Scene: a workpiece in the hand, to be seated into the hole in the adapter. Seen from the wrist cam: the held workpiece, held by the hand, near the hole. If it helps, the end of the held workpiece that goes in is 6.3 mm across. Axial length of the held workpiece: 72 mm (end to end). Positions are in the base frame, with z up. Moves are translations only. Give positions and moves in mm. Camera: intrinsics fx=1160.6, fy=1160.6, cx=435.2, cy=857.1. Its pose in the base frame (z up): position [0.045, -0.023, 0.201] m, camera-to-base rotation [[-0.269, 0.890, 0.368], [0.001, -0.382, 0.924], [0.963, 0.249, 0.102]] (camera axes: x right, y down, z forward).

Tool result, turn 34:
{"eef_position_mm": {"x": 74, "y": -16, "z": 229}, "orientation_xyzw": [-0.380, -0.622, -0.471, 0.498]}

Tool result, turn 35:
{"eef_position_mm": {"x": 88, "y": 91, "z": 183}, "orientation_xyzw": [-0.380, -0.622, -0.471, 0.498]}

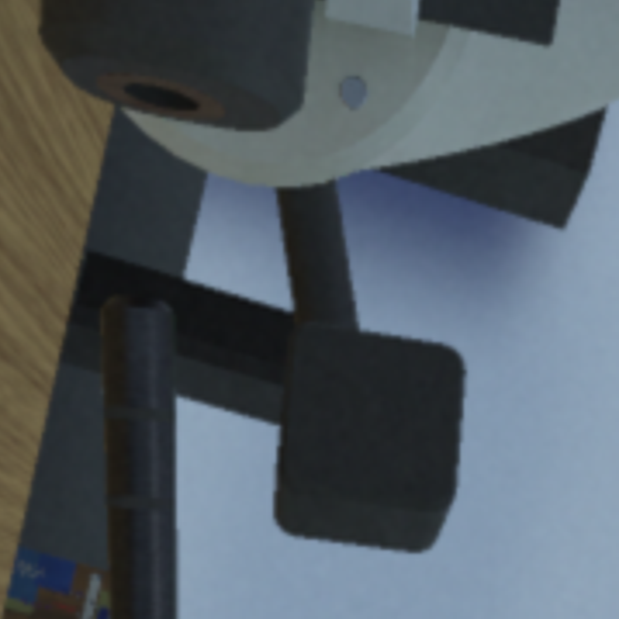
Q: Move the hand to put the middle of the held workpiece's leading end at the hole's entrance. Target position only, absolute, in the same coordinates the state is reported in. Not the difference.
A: {"x": 72, "y": 97, "z": 181}
